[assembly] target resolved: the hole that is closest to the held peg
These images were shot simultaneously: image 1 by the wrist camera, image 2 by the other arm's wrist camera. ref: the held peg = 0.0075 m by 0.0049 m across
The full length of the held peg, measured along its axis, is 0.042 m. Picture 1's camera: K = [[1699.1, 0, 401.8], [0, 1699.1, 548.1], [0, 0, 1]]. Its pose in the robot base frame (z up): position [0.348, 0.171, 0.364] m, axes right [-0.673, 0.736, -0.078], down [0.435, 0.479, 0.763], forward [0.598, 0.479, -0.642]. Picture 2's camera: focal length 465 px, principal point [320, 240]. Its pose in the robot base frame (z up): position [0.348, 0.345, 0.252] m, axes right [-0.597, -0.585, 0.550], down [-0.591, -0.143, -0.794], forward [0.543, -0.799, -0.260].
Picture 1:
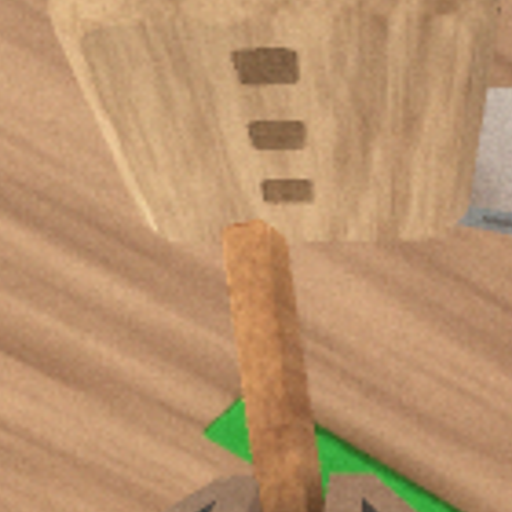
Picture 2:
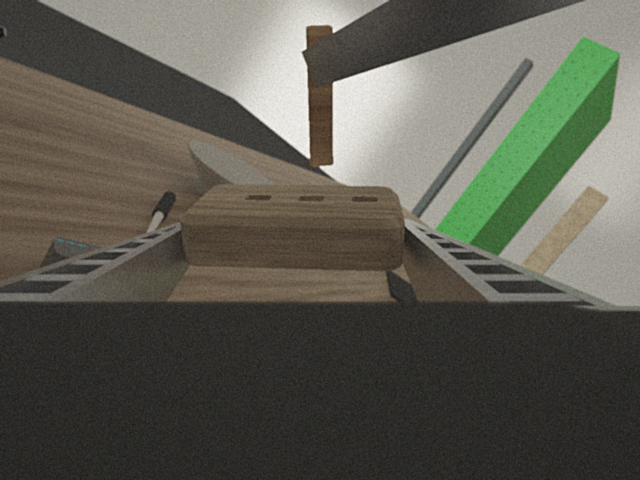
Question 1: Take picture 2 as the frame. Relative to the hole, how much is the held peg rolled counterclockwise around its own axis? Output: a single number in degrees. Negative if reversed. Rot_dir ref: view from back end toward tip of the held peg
+16
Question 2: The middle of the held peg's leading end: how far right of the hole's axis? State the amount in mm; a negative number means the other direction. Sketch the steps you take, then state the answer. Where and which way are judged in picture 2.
Tip at [321, 164], hole at [311, 198]
Gap along the axis ≈ 10.9 mm
Pushed straight in, it lands at [321, 196]
Its miss has a component of 10.6 px right
Scale that way ≈ 2.98 px/mm
Offset = 10.6 / 2.98 = 3.6 mm
Answer: +3.6
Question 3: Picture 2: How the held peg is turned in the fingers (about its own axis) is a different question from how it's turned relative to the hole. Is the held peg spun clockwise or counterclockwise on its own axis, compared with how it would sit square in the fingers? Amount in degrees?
16° counterclockwise
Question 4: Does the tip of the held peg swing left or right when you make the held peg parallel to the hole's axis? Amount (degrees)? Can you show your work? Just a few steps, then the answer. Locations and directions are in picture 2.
Tip at [321, 164]
30 mm back along its center line: [319, 68]
If it were straight, that would be at [320, 67]
The difference has a component of 1.0 px left
At about 3.32 px/mm, that's 1.0 / 3.32 = 0.3 mm
Its back end leans asin(0.3 / 30) = 1° that way, so its tip points right
Answer: 1° left
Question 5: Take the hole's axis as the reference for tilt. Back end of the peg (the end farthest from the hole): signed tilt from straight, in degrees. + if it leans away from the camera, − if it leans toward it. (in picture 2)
-7°
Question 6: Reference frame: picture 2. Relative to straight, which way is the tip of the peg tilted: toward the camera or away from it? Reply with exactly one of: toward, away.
away
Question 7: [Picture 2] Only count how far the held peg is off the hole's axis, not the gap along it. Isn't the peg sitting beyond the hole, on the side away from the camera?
Yes
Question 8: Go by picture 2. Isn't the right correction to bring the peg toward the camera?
Yes
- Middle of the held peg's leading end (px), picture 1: [253, 230]
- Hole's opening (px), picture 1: [278, 135]
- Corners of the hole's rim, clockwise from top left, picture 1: [246, 121], [305, 120], [308, 149], [252, 150]
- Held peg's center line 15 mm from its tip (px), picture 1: [274, 376]
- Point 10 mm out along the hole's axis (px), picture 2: [310, 169]
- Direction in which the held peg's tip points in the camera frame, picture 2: [0.02, 0.87, 0.49]
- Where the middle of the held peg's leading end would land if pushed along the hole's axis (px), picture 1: [251, 124]
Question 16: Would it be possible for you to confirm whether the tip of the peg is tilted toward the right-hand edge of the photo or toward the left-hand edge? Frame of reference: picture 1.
It is tilted toward the left-hand edge.
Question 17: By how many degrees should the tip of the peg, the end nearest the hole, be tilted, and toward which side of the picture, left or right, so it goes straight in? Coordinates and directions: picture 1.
7° to the right
